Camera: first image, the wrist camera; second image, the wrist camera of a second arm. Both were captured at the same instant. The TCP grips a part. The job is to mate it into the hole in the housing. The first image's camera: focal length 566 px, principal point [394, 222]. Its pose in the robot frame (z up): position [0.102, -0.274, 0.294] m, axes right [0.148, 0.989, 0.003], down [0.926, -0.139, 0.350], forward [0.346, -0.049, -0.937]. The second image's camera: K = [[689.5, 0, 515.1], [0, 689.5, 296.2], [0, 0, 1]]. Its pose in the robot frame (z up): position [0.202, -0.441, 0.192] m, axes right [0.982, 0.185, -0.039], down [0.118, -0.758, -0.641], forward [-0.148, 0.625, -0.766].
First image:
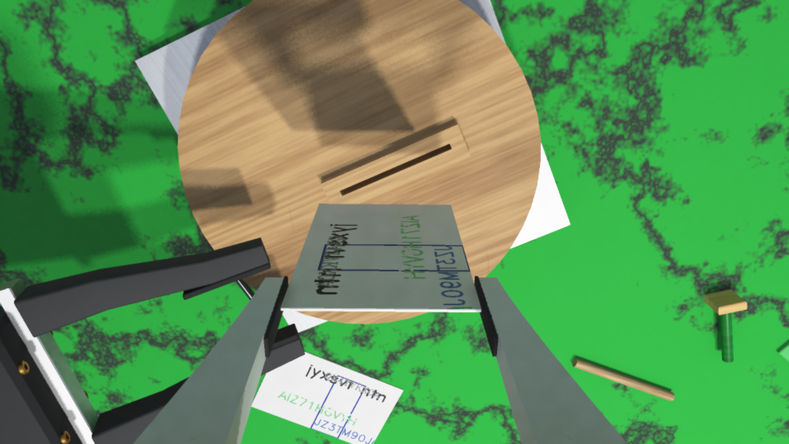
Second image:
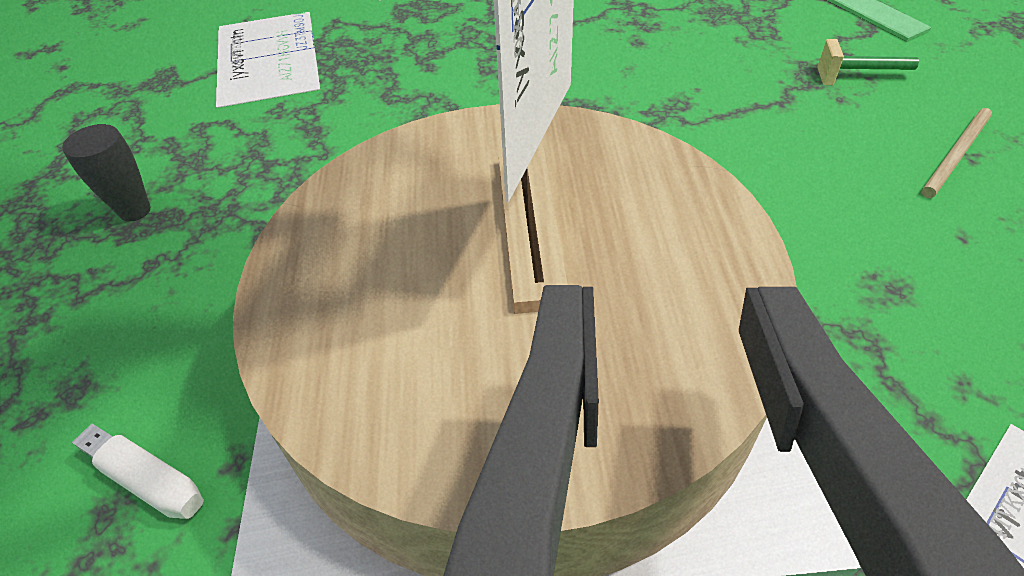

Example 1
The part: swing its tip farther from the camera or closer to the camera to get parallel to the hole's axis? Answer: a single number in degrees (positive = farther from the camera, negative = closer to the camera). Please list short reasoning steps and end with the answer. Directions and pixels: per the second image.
Tip at [540, 138]
30 mm back along its center line: [540, 37]
If it were straight, that would be at [539, 37]
The difference has a component of 0.2 px closer to the camera
At about 2.17 px/mm, that's 0.2 / 2.17 = 0.1 mm
Its rear end leans asin(0.1 / 30) = 0° that way
=> 0
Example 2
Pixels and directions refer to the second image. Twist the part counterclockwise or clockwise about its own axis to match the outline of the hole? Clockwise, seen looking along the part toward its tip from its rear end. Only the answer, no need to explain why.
counterclockwise
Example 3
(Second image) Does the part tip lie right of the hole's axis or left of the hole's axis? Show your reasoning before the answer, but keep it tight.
Tip at [540, 138], hole at [530, 217]
Gap along the axis ≈ 35.0 mm
Pushed straight in, it lands at [541, 229]
Its miss has a component of 11.2 px right
Scale that way ≈ 3.15 px/mm
Offset = 11.2 / 3.15 = 3.6 mm
=> right
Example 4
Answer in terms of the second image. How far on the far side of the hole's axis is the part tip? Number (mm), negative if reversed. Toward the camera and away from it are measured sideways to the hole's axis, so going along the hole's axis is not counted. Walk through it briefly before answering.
The second image: tip at [540, 138], hole at [530, 217]
The first image: tip at [385, 205], hole at [395, 170]
Let g be the gap along the axis, d the offset away from the second image's camera, and s the offset to the right in the second image
s ≈ 3.6 mm
In the second image it looks 21.4 mm out along the axis: 0.73 g + 0.69 d - 0.01 s = 21.4
In the first image it looks -4.3 mm across the axis (right is positive): 0.95 d + 0.31 s = -4.3
Solving: g = 34.8 mm, d = -5.7 mm
=> -5.7
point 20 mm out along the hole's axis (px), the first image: [395, 182]
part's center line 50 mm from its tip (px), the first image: [383, 255]
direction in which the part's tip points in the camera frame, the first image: [0.00, -0.36, 0.93]
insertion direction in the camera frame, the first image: [0.00, -0.35, 0.94]
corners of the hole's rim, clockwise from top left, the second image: [518, 162], [526, 161], [544, 282], [534, 283]
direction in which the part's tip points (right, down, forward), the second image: [0.03, 0.64, 0.77]
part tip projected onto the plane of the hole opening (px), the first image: [386, 181]
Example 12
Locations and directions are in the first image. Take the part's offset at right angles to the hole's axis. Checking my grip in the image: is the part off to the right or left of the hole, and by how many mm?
Left, 4.1 mm
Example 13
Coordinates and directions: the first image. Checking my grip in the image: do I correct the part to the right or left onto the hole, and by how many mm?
Right, 4.1 mm
